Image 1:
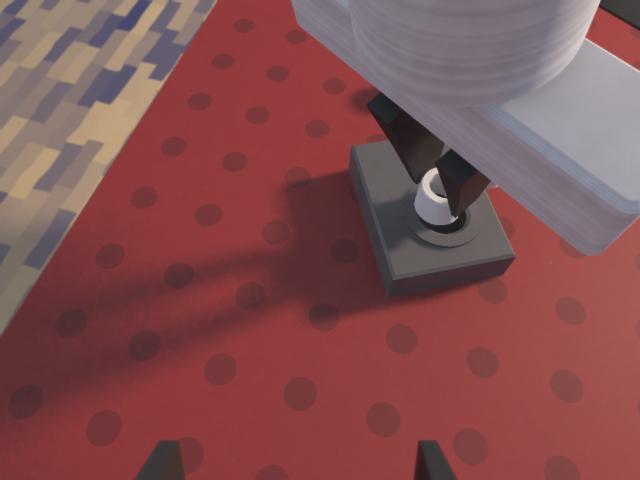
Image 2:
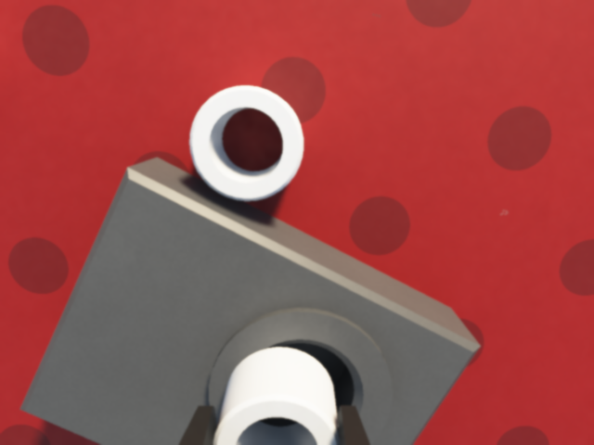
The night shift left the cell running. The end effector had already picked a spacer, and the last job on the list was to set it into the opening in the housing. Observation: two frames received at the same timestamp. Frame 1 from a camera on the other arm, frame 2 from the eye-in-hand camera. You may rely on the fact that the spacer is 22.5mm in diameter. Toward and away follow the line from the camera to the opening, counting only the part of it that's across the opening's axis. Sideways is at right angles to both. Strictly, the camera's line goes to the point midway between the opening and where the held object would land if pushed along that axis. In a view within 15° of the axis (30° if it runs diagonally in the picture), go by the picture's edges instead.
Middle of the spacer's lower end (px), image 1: (437, 205)
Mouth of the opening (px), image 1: (443, 211)
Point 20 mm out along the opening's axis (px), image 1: (453, 187)
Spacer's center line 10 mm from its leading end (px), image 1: (442, 193)
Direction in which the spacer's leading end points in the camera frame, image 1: [-0.01, 0.50, 0.86]
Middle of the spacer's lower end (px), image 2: (280, 396)
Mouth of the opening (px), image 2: (300, 396)
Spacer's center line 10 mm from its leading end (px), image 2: (278, 428)
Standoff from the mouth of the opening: 0.1 mm
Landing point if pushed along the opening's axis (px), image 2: (280, 395)
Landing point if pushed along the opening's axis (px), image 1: (437, 205)
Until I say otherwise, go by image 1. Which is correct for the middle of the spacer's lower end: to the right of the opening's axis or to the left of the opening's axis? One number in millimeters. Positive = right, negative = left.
-3.8
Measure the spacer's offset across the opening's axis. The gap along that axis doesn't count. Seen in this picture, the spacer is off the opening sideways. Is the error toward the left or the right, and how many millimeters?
Toward the left, 3.8 mm
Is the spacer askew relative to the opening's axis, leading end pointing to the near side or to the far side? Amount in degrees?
0 degrees
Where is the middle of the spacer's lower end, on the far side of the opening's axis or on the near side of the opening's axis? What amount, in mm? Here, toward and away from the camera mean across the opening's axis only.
Far side, 2.1 mm
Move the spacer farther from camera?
No
